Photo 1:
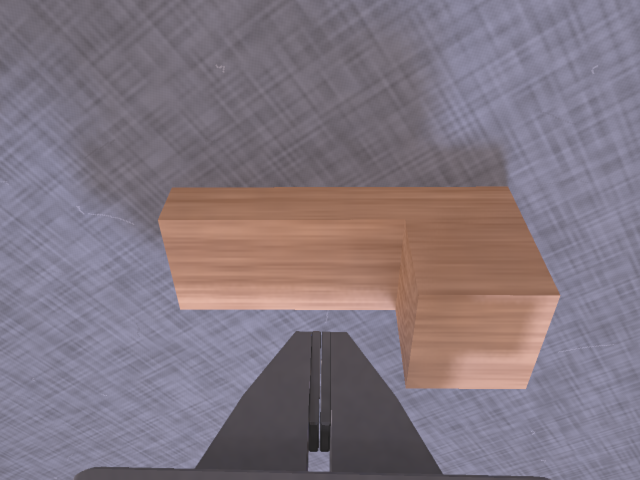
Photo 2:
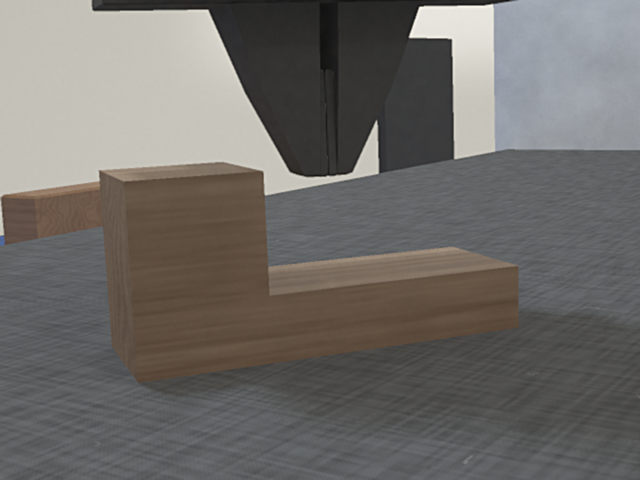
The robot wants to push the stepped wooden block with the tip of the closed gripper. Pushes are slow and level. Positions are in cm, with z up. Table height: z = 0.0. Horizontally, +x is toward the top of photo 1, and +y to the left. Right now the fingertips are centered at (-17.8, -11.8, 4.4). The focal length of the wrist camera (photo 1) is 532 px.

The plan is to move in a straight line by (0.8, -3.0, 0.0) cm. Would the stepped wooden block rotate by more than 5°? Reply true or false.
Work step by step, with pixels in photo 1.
The push goes from (321, 345) to (433, 326).
In photo 1, it goes mostly right.
The center of mass is at (381, 268). Projected to the push's height, it's at (388, 332).
The push's line passes through the center of mass.
Pushing right, through the center of mass, slides it with almost no turn.
Answer: false
